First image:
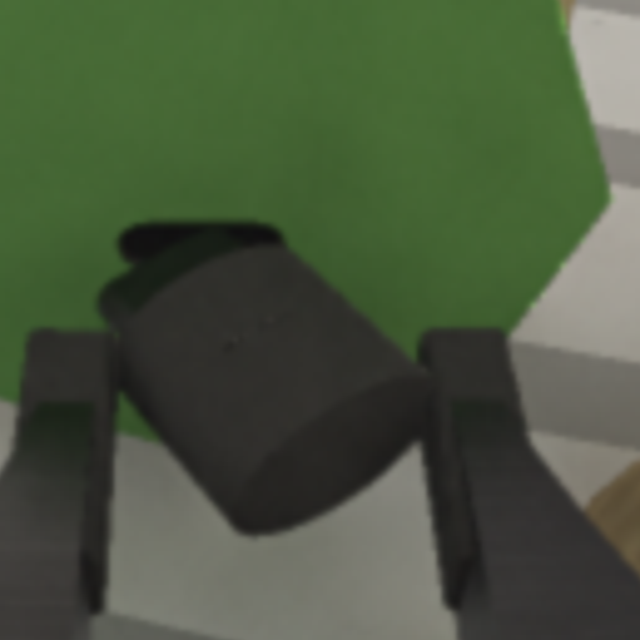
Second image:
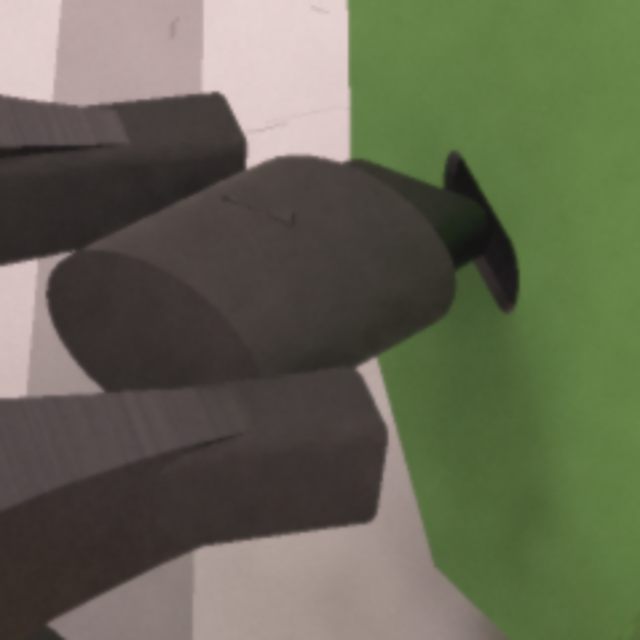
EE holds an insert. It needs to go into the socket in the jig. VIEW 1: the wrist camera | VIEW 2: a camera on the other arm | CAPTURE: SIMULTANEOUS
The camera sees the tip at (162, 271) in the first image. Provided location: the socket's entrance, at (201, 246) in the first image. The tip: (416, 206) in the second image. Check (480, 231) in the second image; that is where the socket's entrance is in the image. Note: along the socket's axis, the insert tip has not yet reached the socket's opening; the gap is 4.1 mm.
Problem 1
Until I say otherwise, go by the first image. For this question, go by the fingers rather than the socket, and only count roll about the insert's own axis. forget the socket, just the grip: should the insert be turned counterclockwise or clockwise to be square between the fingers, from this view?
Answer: clockwise

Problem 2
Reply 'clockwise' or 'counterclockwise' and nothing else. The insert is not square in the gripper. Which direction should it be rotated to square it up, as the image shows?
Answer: clockwise

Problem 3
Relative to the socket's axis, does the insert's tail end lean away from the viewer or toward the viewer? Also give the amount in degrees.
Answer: toward, 5 degrees

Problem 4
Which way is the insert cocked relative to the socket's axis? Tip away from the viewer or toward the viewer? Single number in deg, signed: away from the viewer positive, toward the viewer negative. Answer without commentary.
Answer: 5

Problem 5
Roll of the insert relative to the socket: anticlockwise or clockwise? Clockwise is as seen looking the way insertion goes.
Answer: anticlockwise

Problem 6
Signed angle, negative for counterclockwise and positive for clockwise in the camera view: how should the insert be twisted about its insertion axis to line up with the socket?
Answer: 10°

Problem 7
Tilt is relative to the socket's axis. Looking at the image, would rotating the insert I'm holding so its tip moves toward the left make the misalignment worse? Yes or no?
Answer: Yes

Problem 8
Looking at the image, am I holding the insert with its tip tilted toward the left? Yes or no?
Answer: Yes
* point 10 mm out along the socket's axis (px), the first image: (201, 312)
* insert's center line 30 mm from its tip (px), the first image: (334, 451)
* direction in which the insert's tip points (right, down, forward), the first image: [-0.51, -0.50, 0.70]
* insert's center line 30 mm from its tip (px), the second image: (158, 340)
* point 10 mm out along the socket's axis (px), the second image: (361, 245)
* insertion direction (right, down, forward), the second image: [0.97, -0.15, 0.18]
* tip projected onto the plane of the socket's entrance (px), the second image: (464, 200)
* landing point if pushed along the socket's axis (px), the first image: (163, 244)

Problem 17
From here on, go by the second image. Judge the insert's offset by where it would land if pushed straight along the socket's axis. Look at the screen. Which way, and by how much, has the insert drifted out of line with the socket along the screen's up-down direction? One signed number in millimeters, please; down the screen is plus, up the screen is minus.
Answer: -3 mm
